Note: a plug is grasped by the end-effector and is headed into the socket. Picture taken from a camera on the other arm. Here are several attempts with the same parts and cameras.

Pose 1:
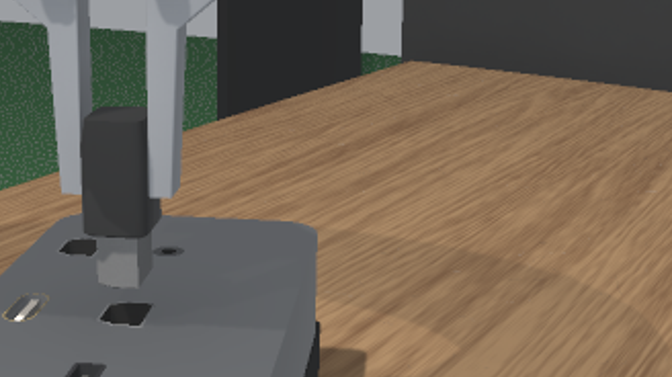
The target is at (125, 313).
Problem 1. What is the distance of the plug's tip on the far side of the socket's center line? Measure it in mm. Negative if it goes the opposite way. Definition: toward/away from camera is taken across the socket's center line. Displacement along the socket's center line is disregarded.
0.0

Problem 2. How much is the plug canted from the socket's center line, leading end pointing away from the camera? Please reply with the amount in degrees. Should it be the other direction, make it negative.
0
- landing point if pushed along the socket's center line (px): (125, 313)
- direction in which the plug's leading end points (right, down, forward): [0.00, 0.95, 0.30]

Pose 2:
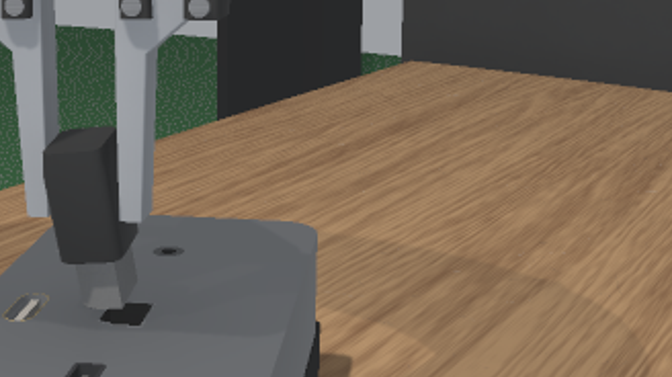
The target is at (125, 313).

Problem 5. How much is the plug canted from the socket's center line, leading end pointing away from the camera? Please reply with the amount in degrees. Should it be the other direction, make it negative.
+5
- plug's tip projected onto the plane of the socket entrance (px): (110, 313)
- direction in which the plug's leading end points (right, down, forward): [0.14, 0.91, 0.39]

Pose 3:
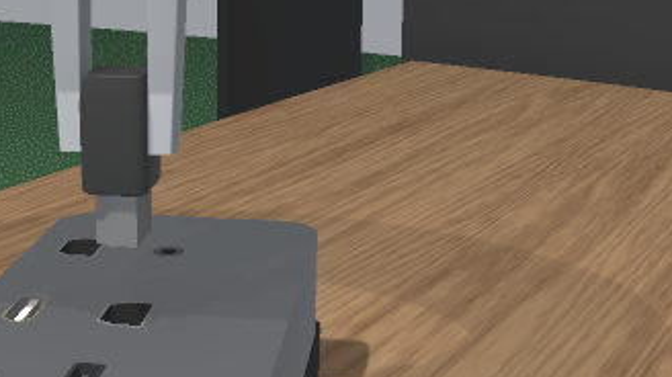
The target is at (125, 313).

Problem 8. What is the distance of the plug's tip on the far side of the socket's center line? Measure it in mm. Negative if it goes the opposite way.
0.0

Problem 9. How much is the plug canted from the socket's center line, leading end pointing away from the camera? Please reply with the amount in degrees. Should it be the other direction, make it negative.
0
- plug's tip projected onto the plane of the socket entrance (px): (126, 313)
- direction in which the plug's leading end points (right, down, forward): [0.00, 0.95, 0.30]

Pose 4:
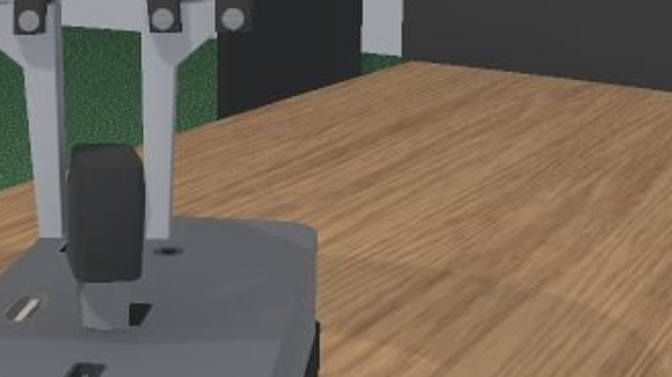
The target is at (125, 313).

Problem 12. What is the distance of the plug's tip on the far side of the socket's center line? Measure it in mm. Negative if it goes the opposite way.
-7.2

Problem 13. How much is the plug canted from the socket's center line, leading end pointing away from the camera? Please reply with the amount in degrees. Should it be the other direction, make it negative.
+5
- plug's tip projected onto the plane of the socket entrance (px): (101, 325)
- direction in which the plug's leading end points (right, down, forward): [-0.07, 0.92, 0.38]

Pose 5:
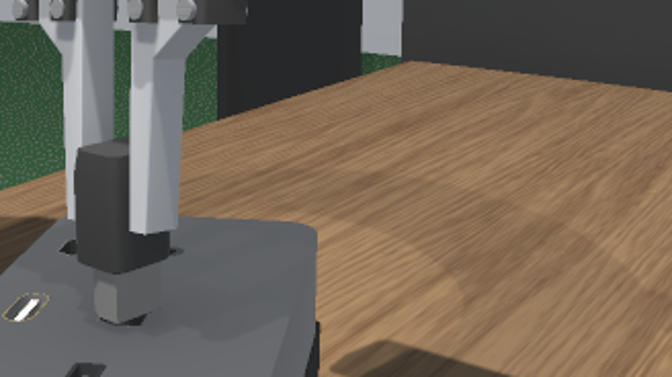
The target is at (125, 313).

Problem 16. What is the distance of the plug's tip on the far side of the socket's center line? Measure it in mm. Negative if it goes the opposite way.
-4.6

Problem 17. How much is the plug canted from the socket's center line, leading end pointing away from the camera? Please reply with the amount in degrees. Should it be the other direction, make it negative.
0
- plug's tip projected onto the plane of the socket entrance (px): (125, 320)
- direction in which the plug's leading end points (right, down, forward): [0.00, 0.95, 0.30]

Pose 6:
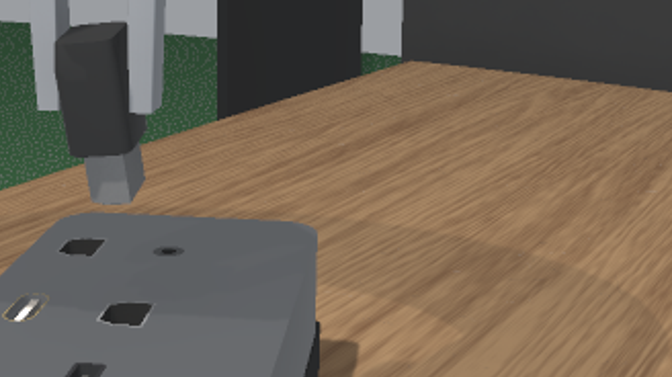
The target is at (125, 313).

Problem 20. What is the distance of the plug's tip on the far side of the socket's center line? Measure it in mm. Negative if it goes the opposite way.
+6.5

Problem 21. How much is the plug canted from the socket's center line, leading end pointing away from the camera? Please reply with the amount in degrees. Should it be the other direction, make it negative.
+6
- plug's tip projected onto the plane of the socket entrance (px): (121, 304)
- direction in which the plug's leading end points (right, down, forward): [0.13, 0.90, 0.41]

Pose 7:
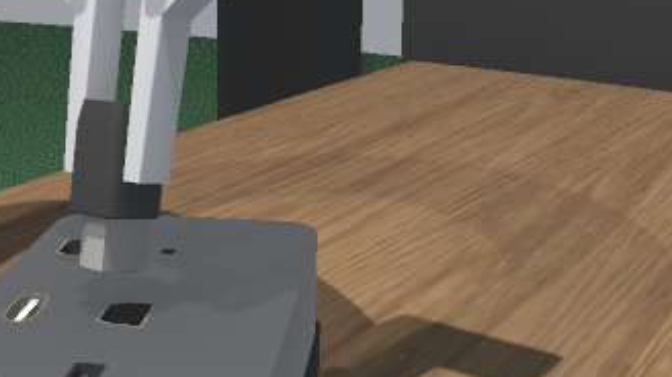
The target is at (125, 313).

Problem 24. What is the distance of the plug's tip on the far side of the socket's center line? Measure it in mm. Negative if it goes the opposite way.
+2.7

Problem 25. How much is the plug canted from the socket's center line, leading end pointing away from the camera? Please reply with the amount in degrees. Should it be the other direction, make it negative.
-11
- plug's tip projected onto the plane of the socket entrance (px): (110, 310)
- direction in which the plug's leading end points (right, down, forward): [-0.10, 0.99, 0.10]

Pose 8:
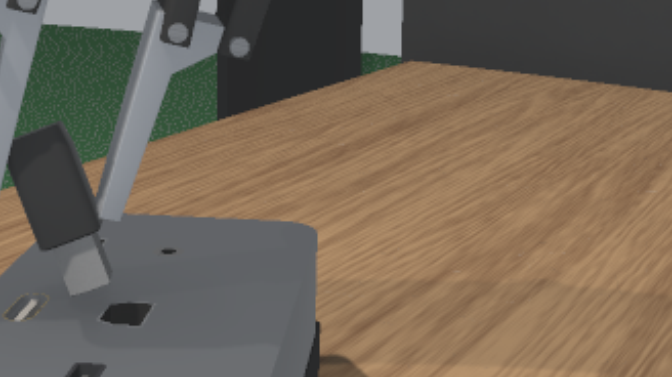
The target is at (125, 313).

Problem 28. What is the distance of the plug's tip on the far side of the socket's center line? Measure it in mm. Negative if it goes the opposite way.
+5.1

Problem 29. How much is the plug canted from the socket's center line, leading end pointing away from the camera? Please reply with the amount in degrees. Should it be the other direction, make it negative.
-9
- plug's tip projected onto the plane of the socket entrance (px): (92, 307)
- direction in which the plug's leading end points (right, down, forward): [0.34, 0.92, 0.17]
